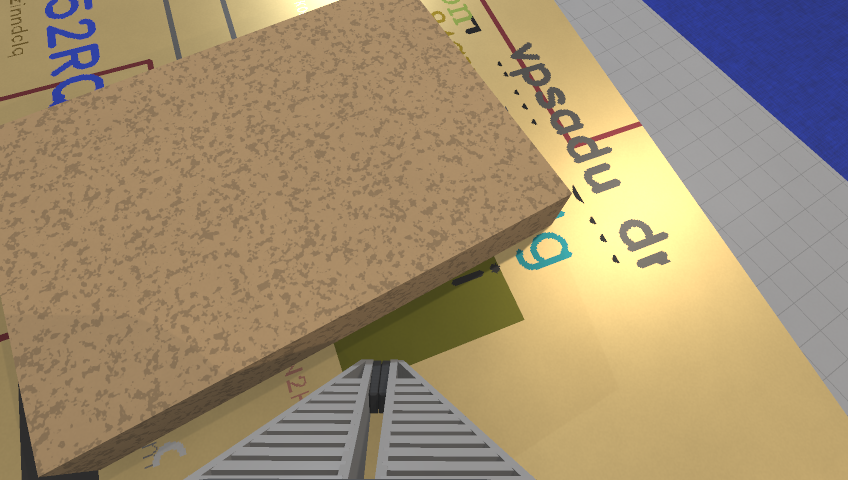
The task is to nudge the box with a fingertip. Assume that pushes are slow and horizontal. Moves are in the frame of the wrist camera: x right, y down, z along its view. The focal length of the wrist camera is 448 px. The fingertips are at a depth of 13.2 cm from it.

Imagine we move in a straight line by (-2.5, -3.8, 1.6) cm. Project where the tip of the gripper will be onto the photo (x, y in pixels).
(310, 239)

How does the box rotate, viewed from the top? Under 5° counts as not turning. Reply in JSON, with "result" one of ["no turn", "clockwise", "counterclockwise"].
{"result": "no turn"}
